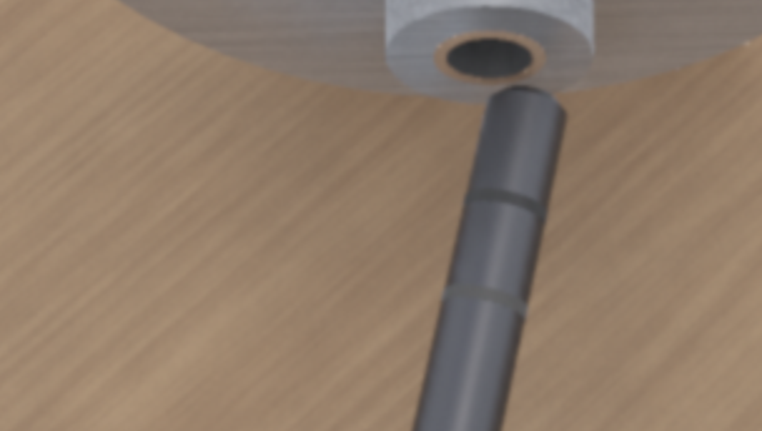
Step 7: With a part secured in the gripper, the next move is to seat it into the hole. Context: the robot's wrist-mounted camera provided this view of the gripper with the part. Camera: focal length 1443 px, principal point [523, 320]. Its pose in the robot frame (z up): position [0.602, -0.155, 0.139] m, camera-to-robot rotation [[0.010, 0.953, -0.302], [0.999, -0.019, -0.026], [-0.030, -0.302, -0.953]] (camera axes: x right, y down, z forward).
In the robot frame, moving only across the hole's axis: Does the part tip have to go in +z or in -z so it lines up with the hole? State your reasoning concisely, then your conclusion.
Move right ≈ -3.0 mm, along [0.00, 1.00, -0.04]
Move away from the camera ≈ -2.5 mm, along [0.00, -0.04, -1.00]
z: -3.0 × -0.04 + -2.5 × -1.0 = 2.6 mm
Answer: +z

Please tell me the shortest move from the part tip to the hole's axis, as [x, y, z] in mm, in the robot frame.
[0.0, -2.9, 2.6]

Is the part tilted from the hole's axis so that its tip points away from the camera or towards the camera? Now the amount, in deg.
0 degrees

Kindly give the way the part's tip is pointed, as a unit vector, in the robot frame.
[-0.98, 0.21, 0.00]

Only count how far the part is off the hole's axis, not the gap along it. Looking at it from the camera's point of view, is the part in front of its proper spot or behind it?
behind

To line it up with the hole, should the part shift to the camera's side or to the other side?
the camera's side

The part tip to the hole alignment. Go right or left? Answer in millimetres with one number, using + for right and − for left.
-3.0

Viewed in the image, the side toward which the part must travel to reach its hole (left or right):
Left

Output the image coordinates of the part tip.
[529, 99]

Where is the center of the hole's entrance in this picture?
[489, 58]

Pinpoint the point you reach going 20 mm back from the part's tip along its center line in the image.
[475, 345]

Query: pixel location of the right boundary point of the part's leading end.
[558, 104]

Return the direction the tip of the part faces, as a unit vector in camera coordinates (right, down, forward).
[0.20, -0.94, 0.29]

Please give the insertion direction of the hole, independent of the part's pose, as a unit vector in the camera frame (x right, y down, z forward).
[-0.01, -0.95, 0.30]

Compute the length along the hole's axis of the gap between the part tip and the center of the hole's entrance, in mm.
2.2 mm

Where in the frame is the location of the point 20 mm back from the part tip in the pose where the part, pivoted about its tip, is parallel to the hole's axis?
[532, 350]

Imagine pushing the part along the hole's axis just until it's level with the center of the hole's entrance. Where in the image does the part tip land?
[529, 73]

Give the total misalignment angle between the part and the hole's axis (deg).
12 degrees
